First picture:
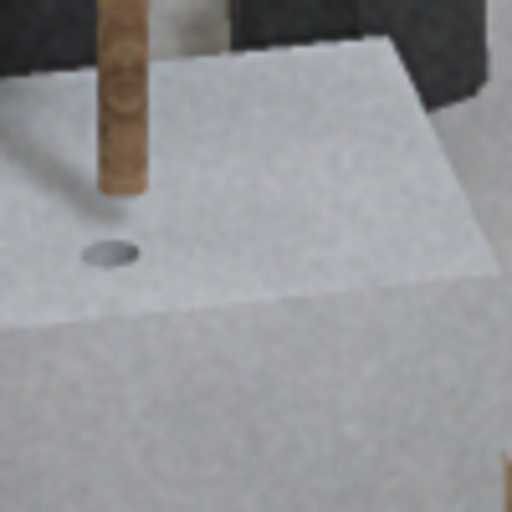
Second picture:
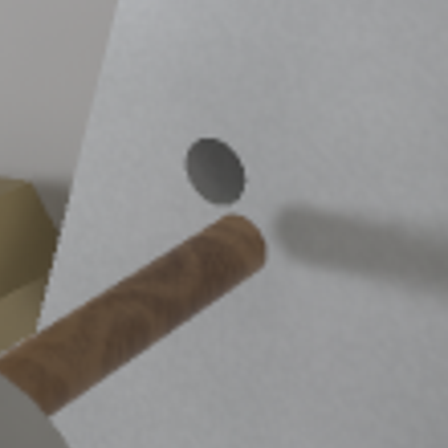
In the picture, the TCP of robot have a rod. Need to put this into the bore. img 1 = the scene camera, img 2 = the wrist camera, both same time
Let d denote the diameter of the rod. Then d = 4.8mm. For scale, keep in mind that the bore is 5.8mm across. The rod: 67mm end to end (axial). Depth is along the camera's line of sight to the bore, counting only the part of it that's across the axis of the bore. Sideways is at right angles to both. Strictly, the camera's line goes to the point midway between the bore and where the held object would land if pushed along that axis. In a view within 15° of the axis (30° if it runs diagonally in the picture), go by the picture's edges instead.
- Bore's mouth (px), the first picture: [110, 254]
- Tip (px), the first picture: [123, 187]
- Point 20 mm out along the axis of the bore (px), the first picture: [98, 60]
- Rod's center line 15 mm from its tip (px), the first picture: [123, 41]
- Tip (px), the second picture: [240, 243]
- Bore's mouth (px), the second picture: [215, 171]
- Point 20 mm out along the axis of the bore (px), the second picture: [85, 238]
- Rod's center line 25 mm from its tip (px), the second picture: [59, 363]
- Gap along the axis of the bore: 0.0042 m
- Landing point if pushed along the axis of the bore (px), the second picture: [264, 229]
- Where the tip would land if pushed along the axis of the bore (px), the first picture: [125, 226]

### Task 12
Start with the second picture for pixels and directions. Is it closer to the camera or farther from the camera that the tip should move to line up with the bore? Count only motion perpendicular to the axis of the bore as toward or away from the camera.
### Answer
Farther

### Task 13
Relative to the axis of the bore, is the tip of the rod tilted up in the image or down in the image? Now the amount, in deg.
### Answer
Up, 1 deg

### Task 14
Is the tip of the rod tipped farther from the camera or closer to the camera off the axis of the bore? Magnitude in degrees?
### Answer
Closer, 3 deg

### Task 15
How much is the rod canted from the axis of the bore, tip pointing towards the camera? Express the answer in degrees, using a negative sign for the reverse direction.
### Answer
3

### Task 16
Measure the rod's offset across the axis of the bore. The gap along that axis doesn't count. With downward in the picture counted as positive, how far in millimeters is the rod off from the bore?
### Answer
+5.8 mm

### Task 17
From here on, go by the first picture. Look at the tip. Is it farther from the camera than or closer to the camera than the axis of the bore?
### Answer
Farther

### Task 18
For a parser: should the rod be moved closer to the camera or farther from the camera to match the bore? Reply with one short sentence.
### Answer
It should be moved closer to the camera.
